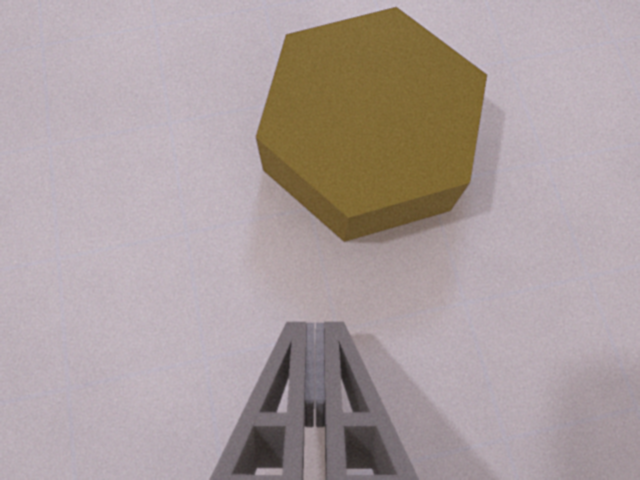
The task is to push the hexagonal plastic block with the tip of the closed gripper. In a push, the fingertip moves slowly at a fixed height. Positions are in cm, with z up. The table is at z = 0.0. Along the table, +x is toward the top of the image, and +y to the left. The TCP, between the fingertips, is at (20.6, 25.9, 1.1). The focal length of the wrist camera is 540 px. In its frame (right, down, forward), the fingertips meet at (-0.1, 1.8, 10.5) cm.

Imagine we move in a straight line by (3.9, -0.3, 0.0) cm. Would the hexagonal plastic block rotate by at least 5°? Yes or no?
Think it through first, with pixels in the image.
The push goes from (315, 334) to (329, 149).
In the image, it goes mostly up.
The center of mass is at (370, 124). Projected to the push's height, it's at (371, 118).
The push's line passes left of the center of mass.
Pushing up, left of the center of mass, turns it clockwise.
Answer: Yes

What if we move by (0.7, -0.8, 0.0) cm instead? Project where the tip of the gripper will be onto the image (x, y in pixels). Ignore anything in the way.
(355, 300)
